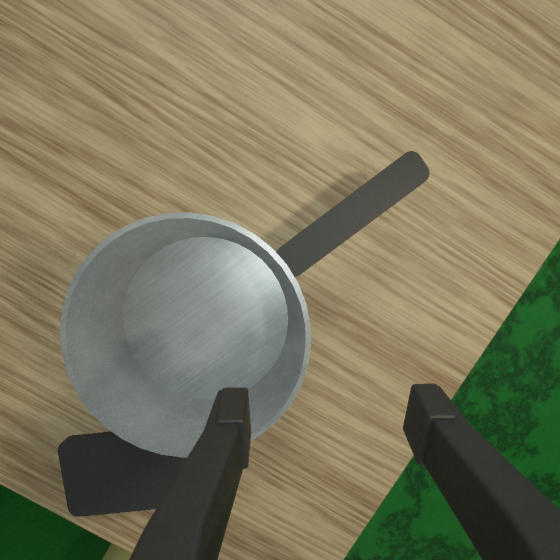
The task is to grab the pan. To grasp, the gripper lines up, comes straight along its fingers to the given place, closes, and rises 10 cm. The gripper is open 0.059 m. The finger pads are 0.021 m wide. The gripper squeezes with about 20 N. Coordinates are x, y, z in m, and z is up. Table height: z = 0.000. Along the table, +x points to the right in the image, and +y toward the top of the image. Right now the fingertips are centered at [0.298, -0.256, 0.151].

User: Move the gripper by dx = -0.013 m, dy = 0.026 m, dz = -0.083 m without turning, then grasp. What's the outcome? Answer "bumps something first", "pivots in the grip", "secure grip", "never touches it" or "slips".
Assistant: never touches it

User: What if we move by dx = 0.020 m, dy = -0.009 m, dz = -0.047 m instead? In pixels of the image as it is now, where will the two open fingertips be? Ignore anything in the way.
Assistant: [296, 382] and [408, 380]
